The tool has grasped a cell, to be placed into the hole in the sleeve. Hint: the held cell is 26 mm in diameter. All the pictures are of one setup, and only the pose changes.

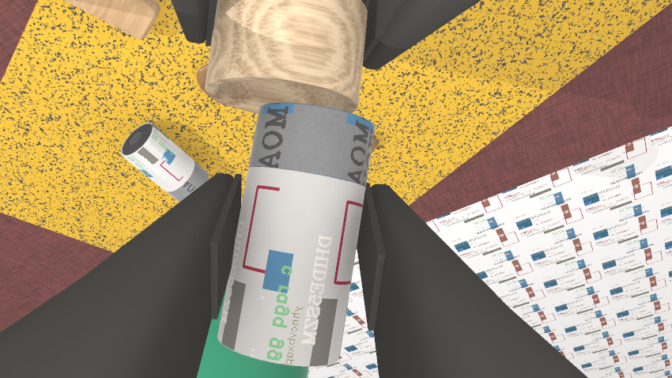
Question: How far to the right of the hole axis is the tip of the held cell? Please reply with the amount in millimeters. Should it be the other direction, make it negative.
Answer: 8
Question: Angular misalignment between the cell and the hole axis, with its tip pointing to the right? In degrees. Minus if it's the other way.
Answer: 3
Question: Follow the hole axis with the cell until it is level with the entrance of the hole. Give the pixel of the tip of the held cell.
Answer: [318, 105]
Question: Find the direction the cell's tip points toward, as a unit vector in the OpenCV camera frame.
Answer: [0.17, -0.98, 0.12]
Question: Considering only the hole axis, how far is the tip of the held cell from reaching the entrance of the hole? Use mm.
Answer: 3 mm

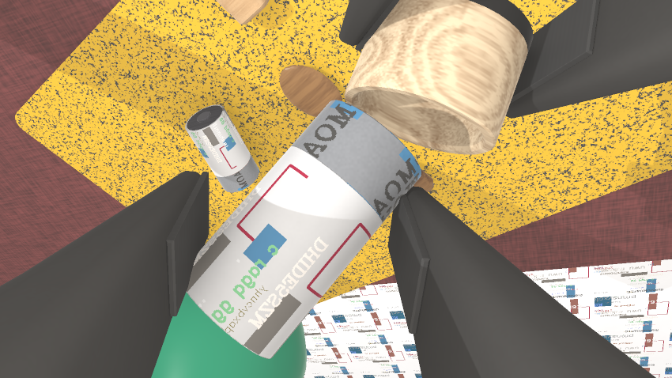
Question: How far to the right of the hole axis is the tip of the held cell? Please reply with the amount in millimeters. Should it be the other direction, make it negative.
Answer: -7
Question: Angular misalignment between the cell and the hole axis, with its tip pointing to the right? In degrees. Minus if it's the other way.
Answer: 18
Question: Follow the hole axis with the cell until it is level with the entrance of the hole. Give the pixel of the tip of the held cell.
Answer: [385, 112]
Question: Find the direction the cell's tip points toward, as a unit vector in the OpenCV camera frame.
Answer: [0.65, -0.75, 0.13]
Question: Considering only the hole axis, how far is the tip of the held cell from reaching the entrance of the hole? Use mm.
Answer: 6 mm

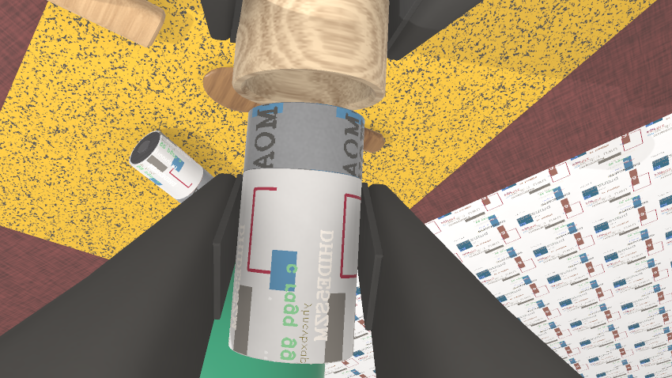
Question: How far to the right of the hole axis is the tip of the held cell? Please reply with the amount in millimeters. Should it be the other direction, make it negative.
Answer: 0
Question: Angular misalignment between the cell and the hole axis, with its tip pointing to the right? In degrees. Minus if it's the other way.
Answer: 0
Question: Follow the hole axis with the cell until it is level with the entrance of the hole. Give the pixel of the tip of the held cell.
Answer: [308, 93]
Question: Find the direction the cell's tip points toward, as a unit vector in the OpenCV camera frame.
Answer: [0.07, -0.99, 0.16]
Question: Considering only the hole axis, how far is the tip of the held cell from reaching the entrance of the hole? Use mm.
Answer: 5 mm

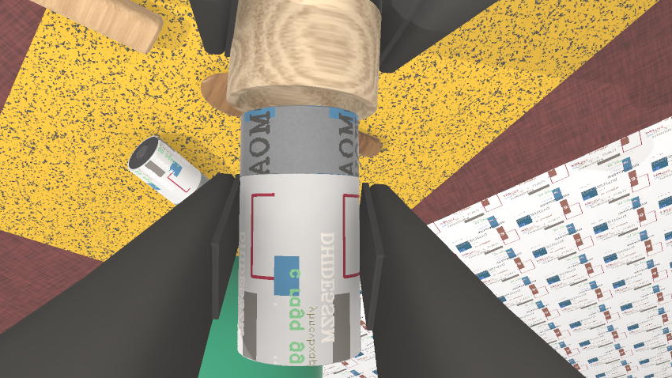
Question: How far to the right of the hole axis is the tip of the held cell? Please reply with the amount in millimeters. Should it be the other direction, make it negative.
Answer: 0
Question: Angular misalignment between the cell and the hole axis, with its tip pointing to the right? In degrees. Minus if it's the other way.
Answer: -4
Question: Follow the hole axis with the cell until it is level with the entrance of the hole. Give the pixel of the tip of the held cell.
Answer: [300, 103]
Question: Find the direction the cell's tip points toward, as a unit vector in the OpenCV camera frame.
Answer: [0.00, -0.99, 0.10]
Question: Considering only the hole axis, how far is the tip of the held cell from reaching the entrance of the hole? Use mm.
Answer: 3 mm

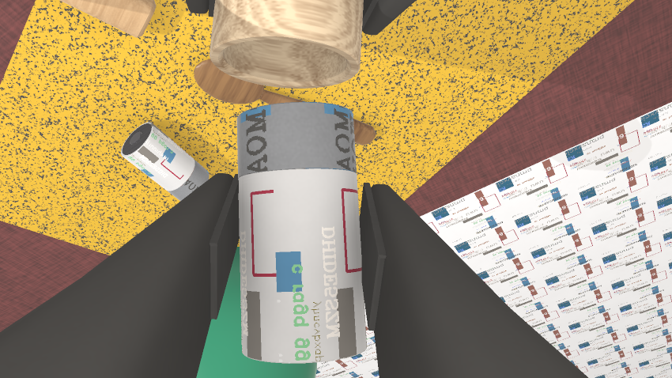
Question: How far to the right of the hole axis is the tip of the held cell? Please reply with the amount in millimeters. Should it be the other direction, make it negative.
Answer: 3
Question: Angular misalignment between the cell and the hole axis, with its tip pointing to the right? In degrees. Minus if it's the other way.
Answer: -6
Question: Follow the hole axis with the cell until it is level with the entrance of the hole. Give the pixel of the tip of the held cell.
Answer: [298, 66]
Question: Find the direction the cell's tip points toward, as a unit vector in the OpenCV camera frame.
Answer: [-0.04, -0.99, 0.16]
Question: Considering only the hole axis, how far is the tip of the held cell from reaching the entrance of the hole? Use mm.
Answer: 12 mm

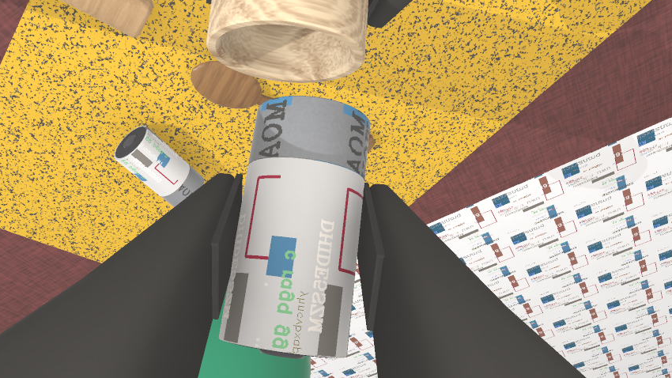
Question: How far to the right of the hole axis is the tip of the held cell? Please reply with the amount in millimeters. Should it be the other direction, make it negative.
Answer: 8
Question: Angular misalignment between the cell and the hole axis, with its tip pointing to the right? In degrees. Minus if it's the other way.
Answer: 3
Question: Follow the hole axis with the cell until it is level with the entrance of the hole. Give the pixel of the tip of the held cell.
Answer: [317, 72]
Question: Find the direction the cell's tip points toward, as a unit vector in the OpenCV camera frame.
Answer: [0.14, -0.95, 0.29]
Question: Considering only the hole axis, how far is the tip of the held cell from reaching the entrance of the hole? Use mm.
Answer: 11 mm

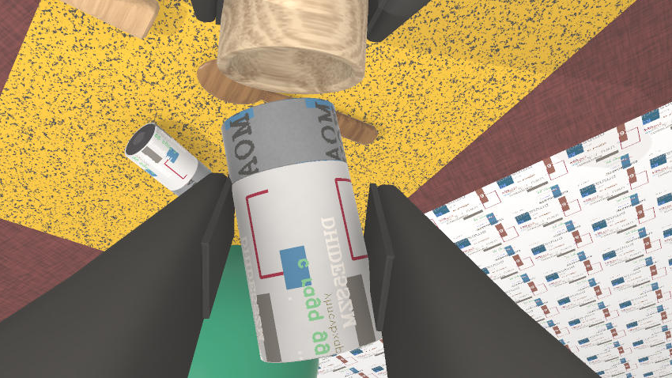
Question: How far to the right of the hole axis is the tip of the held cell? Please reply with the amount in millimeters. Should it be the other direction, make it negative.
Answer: -2
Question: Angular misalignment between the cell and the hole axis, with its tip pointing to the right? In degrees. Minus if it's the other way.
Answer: -15
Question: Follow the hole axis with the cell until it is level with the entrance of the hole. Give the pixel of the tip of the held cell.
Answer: [281, 70]
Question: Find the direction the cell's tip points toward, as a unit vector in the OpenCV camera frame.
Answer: [-0.19, -0.96, 0.21]
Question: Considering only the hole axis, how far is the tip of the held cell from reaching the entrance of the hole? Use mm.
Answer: 11 mm
